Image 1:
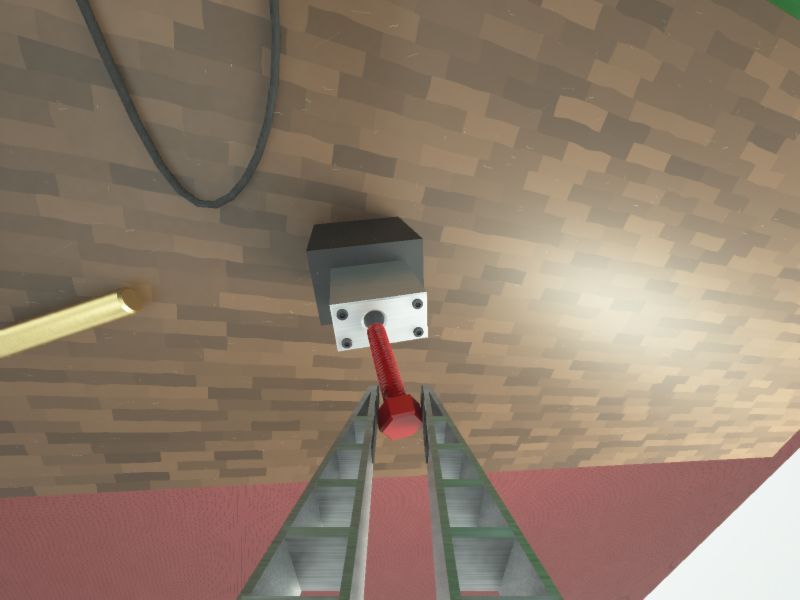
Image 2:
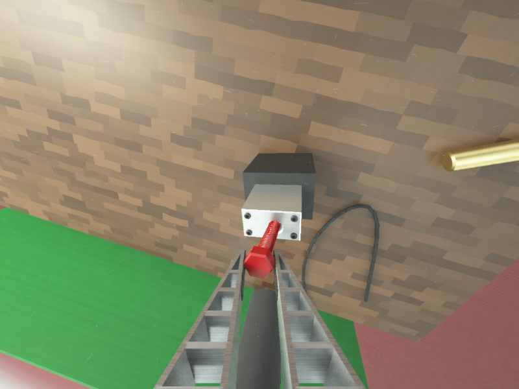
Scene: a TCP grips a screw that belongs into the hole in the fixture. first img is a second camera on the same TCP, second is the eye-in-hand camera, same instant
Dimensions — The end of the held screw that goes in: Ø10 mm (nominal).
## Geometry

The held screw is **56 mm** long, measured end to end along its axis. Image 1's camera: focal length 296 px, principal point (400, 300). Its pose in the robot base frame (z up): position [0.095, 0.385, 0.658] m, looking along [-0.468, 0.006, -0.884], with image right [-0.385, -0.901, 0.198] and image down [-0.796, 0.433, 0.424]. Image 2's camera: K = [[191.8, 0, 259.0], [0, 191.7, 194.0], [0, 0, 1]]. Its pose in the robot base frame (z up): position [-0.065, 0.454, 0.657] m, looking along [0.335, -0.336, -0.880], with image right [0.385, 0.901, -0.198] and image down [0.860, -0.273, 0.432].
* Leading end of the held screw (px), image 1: (375, 330)
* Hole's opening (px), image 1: (374, 321)
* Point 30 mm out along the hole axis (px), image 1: (382, 354)
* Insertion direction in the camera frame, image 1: [-0.20, -0.42, 0.88]
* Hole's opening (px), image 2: (275, 227)
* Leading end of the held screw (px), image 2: (274, 225)
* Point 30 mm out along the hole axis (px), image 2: (270, 252)
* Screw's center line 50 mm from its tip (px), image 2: (259, 260)
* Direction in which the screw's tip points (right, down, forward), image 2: [0.25, -0.26, 0.93]
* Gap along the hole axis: 0.0027 m
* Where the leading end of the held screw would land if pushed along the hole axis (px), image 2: (275, 223)
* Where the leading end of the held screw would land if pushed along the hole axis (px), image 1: (375, 327)
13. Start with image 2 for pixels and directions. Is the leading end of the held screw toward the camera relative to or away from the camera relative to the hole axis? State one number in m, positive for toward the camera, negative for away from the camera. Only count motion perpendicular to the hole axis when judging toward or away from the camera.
0.0039
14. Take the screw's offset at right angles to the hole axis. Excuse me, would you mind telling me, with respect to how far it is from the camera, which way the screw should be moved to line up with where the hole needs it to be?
Farther from the camera
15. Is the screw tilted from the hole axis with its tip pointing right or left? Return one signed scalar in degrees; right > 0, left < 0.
4
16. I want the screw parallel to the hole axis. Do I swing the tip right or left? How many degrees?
Left, 4°
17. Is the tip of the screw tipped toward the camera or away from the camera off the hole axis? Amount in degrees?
Away, 10°
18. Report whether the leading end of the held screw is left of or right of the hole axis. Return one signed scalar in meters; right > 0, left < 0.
-0.0008
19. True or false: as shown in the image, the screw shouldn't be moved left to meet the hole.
True
